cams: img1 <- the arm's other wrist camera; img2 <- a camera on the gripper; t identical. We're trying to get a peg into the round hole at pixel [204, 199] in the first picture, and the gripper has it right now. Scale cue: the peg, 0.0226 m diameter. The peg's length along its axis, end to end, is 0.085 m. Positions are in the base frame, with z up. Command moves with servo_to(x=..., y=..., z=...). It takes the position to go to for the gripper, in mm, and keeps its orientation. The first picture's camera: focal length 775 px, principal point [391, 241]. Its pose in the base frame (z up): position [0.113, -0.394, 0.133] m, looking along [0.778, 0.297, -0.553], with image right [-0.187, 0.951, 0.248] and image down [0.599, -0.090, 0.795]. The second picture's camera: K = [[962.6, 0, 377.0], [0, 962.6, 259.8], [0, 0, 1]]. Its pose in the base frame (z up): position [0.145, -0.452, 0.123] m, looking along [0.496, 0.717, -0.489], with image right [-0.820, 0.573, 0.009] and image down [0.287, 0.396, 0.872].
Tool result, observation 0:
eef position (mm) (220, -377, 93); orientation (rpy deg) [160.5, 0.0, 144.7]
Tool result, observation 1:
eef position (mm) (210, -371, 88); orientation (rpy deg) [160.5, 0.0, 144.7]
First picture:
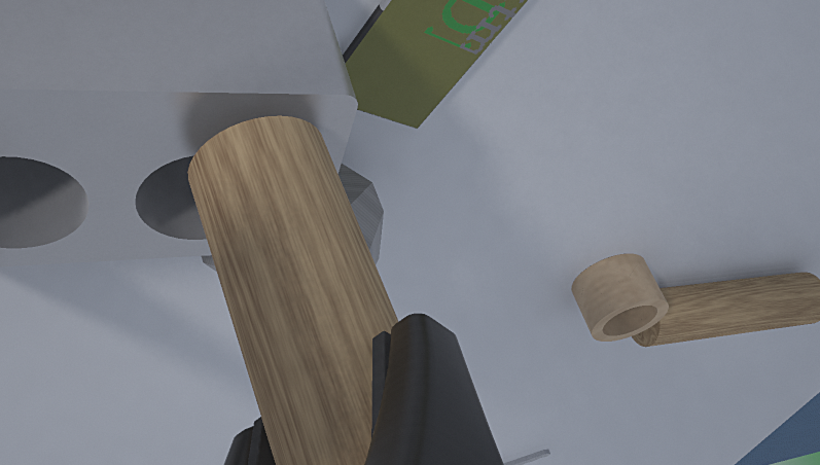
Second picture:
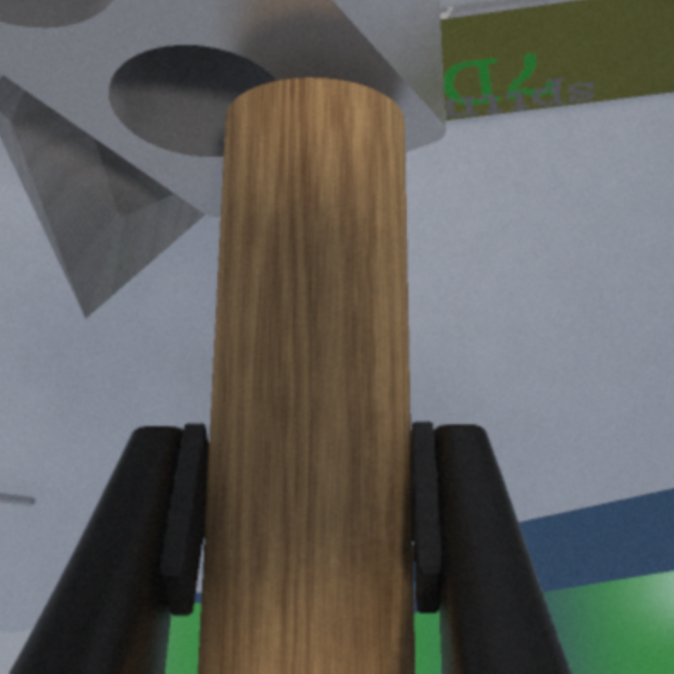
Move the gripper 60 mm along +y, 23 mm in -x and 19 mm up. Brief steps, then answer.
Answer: Now at (210, -371, 88)
Move by (-23, 60, 19)
x: 210 - 23 = 187
y: -371 + 60 = -311
z: 88 + 19 = 107
So: servo_to(x=187, y=-311, z=107)
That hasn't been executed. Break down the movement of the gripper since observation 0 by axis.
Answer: (-10, 6, -5)
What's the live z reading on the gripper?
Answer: 88 mm
